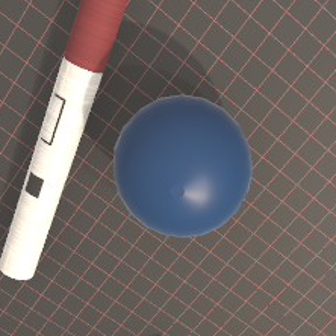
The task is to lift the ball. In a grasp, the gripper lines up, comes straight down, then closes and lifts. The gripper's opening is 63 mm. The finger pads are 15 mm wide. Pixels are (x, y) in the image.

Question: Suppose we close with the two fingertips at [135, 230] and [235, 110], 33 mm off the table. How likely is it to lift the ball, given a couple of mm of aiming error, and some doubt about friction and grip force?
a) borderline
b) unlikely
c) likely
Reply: c
